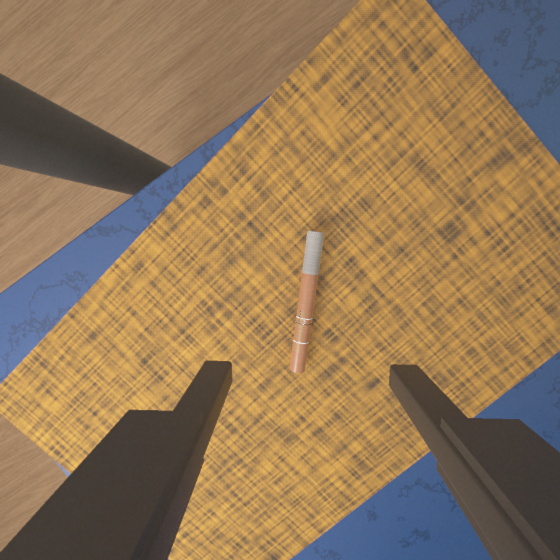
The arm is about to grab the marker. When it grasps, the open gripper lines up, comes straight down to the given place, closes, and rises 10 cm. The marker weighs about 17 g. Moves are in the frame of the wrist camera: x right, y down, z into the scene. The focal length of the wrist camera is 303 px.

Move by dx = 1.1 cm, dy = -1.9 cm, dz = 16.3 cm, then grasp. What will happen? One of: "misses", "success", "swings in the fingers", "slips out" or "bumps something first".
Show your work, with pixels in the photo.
Open fingertips: (269, 303) and (340, 304)
Their height above the table: 0.6 cm
Way in: clear.
The fingers overlap it by 1.1 cm from their tips.
Width at the pads: 1.6 cm
Once gripped, the pads press on it about 5° from head-on.
Weight: about 17 g
Center of mass: (306, 302), 0.2 cm horizontally from the middle of where it's gripped
The pads can hold that.
Answer: success
